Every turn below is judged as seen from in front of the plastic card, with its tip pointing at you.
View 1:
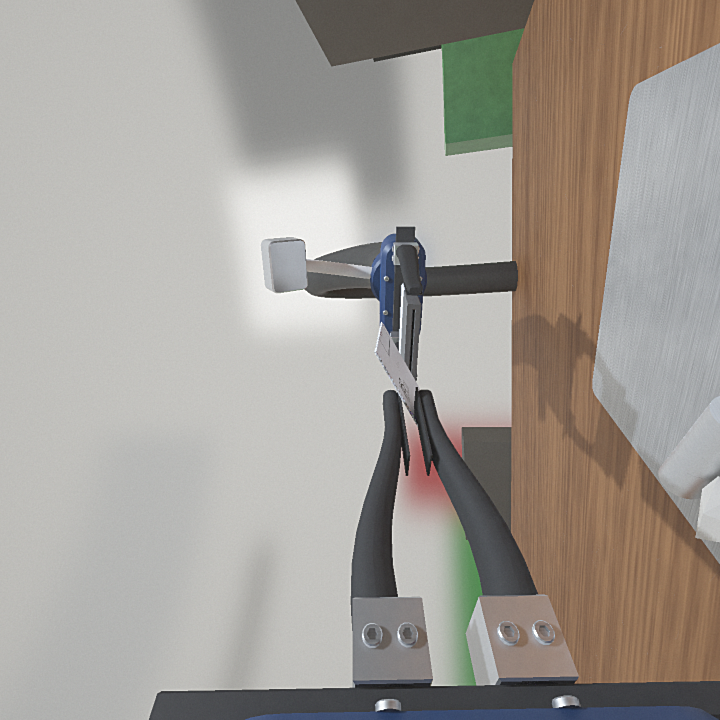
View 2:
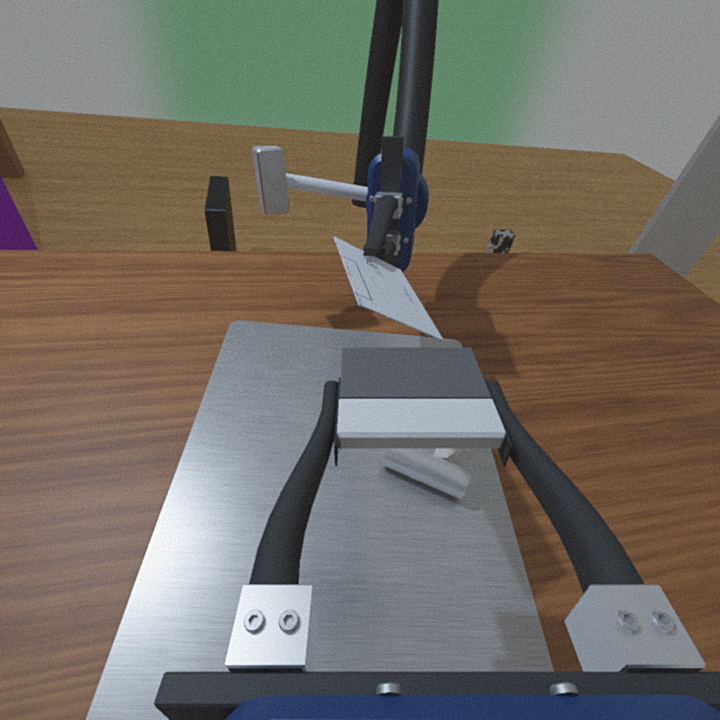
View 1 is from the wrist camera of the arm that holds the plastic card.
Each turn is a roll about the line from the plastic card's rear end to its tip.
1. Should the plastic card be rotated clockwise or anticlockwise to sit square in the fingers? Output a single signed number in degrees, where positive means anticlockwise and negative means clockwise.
30

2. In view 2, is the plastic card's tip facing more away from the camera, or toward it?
Toward
